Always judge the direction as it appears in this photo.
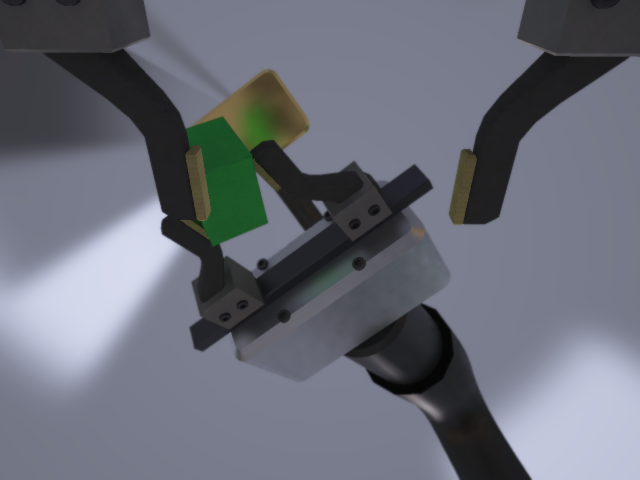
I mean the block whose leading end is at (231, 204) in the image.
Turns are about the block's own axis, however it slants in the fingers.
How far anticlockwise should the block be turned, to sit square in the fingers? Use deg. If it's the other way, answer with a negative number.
+25

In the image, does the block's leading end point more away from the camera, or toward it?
toward
